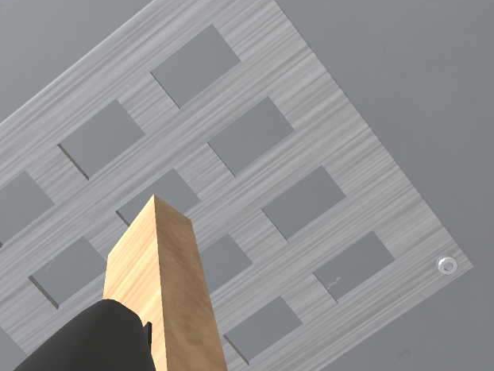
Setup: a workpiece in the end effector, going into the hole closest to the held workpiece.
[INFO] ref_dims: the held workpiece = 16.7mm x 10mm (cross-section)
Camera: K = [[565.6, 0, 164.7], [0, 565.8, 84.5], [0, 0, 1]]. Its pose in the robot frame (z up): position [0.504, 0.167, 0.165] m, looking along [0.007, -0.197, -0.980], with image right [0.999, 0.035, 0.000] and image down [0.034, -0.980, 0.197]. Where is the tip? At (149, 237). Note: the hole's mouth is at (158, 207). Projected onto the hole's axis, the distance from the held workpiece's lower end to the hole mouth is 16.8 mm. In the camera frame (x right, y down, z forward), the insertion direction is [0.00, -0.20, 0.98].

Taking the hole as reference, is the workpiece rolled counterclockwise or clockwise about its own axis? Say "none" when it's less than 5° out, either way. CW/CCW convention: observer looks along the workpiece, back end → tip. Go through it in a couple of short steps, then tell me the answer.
Across its tip, its midline runs from (130, 224) to (168, 249)
Matched to the hole, that would run from (135, 220) to (163, 254)
So it's rolled about 15° counterclockwise
Final answer: Counterclockwise

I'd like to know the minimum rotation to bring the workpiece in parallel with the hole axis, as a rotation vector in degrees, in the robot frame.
[4, -2, 0]

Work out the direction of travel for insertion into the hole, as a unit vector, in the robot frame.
[0.00, 0.00, -1.00]

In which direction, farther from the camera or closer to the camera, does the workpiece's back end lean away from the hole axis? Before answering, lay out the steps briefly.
If it were straight, the workpiece would be seen about 26° from end-on
It's seen about 23° from end-on
Its back end leans 26 - 23 = 3° closer to the camera, so its tip points farther from the camera
Final answer: Closer

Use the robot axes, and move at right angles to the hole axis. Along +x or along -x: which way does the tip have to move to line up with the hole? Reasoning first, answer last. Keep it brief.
Move right ≈ 1.8 mm, along [1.00, -0.01, 0.00]
Move farther from the camera ≈ 0.3 mm, along [-0.01, -1.00, 0.00]
x: 1.8 × 1.0 + 0.3 × -0.01 = 1.8 mm
Final answer: +x

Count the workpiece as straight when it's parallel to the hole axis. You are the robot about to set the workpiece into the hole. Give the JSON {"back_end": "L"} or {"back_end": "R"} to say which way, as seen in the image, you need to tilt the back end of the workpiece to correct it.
{"back_end": "L"}

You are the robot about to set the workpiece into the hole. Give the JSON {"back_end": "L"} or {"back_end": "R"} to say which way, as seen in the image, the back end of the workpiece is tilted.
{"back_end": "R"}

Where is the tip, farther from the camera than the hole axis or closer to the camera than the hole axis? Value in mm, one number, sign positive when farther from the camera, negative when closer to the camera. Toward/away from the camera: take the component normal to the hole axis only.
-0.3

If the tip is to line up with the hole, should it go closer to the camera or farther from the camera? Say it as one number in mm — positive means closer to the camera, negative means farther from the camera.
-0.3

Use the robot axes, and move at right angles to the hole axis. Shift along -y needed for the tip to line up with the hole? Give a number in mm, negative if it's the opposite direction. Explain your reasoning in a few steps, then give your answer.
Move right ≈ 1.8 mm, along [1.00, -0.01, 0.00]
Move farther from the camera ≈ 0.3 mm, along [-0.01, -1.00, 0.00]
y: 1.8 × -0.01 + 0.3 × -1.0 = -0.3 mm
Final answer: 0.3

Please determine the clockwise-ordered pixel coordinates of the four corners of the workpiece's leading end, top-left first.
(153, 194), (190, 219), (145, 279), (108, 254)

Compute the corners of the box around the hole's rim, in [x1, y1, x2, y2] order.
[114, 167, 202, 245]

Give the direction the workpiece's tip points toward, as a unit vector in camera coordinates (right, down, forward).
[-0.05, -0.13, 0.99]

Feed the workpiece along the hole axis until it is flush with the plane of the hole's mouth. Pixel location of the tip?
(151, 205)
